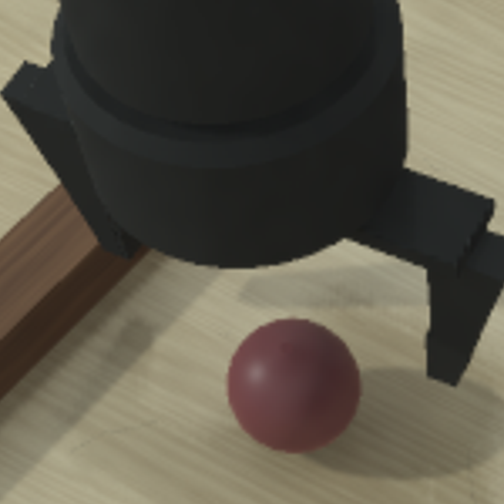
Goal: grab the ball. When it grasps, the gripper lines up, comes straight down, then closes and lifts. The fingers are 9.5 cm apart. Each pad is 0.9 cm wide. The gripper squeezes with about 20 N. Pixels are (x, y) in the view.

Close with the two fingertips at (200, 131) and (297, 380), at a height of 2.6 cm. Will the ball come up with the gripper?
No.
